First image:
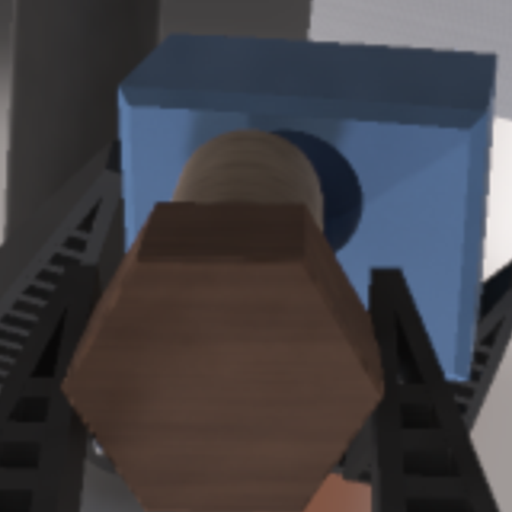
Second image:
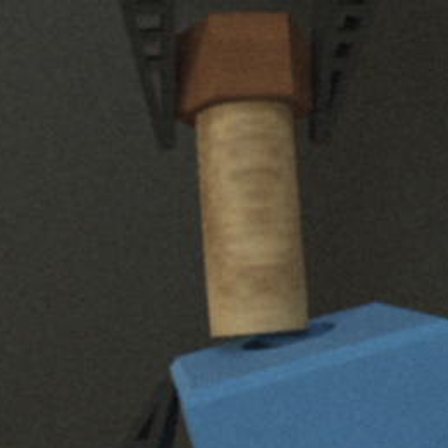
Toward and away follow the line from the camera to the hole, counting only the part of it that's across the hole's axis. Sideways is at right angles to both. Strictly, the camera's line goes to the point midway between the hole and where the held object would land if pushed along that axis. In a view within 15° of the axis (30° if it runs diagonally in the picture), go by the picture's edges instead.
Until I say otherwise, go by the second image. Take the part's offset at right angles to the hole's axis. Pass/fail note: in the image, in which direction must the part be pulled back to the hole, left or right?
Right

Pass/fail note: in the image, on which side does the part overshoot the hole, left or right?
Left

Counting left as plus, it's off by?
5.5 mm

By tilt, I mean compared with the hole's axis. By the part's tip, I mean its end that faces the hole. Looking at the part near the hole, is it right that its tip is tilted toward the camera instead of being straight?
Yes

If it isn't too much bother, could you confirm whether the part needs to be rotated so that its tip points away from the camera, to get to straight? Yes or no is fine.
Yes

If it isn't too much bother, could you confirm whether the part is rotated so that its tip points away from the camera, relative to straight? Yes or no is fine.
No

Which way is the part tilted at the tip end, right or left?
Left

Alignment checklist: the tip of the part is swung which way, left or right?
left

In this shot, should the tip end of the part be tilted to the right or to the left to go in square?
It should be tilted to the right.
